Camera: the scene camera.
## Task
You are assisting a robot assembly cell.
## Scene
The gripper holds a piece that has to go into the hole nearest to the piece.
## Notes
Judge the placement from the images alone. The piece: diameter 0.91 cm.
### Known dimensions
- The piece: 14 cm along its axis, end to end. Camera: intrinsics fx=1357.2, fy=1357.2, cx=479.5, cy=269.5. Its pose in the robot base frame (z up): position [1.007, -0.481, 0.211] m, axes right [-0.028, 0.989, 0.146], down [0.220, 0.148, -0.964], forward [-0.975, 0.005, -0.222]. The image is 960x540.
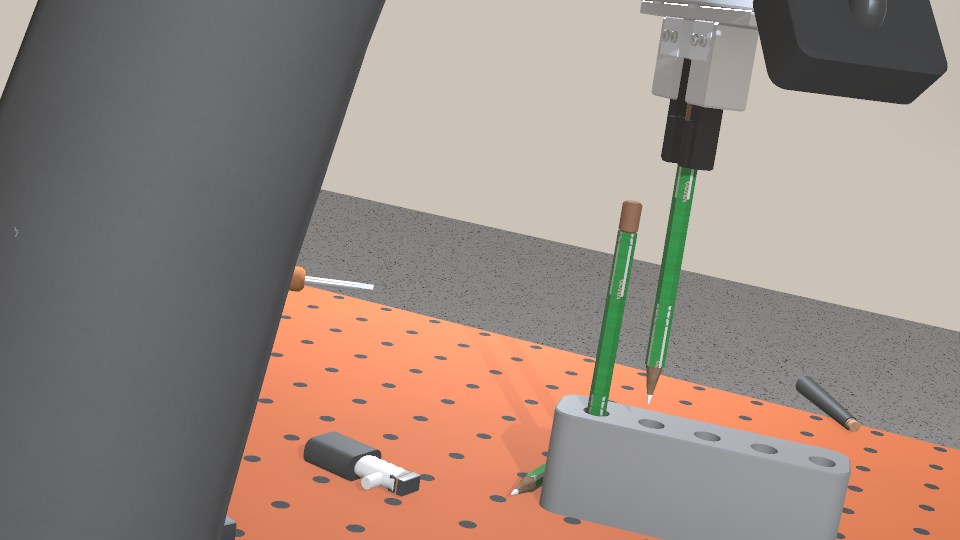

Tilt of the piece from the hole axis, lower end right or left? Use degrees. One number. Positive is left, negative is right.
-1
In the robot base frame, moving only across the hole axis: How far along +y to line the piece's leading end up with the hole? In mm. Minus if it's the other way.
+4
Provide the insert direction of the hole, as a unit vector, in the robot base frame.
[0.00, 0.00, -1.00]
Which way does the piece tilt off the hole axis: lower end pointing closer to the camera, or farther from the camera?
closer
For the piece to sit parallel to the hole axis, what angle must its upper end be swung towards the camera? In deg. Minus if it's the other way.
+2
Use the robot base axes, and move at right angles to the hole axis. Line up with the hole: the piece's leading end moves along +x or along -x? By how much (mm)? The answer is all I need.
7 mm -x
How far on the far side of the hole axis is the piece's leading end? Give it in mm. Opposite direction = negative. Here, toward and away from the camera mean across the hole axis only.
-8
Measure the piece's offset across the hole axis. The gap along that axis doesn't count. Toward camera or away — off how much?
8 mm toward the camera.
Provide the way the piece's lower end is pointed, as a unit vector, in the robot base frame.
[0.03, 0.01, -1.00]
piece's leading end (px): x=648, y=403
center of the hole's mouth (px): x=651, y=423
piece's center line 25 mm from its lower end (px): x=656, y=351
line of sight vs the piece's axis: 75°
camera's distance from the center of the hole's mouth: 64.5 cm
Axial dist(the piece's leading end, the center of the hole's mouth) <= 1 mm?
no
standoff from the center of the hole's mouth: 12 mm
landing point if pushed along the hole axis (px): x=643, y=427
